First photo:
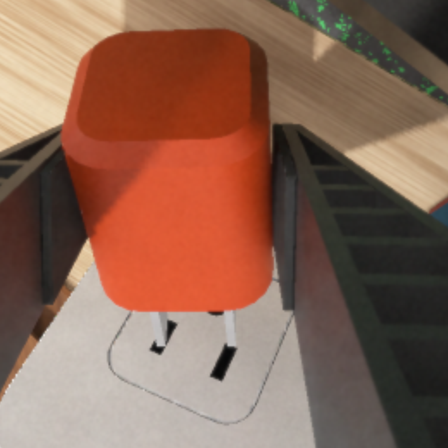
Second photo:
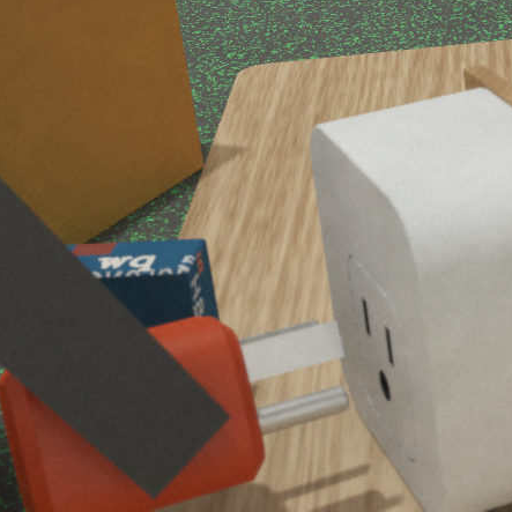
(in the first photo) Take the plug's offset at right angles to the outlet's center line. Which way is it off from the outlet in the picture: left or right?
Left
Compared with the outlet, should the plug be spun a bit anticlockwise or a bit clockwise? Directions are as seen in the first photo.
clockwise
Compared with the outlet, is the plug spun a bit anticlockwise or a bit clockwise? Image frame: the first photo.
anticlockwise
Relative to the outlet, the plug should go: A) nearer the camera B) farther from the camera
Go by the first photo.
B
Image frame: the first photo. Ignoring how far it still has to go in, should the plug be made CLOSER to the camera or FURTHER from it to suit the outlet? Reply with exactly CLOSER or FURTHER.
FURTHER
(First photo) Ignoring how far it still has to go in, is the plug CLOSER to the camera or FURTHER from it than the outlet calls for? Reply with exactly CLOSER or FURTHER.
CLOSER
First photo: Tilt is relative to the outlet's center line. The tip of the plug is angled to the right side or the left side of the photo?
It is angled to the right side.
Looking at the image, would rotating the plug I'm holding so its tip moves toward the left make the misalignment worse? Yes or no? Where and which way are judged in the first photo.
No
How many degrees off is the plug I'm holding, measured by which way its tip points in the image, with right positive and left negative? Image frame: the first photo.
4°
